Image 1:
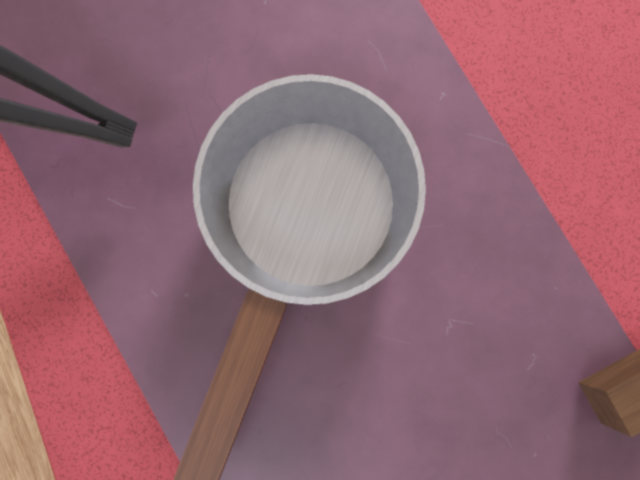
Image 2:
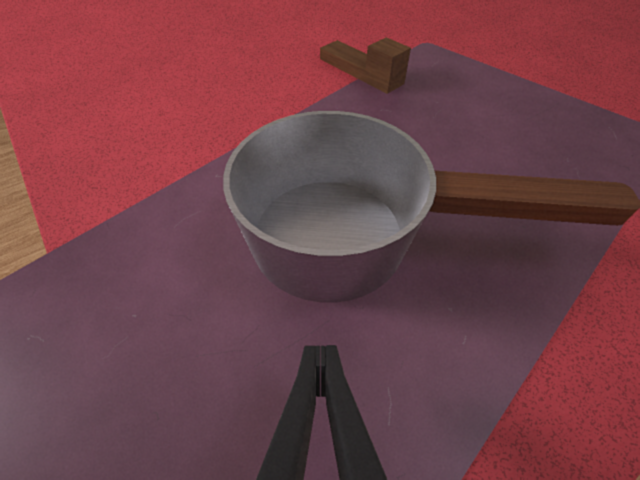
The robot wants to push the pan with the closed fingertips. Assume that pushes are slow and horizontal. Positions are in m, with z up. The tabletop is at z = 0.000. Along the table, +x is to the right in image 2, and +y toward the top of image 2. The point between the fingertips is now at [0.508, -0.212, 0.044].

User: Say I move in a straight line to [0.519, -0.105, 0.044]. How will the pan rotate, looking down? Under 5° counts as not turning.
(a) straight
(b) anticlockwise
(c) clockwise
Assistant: a
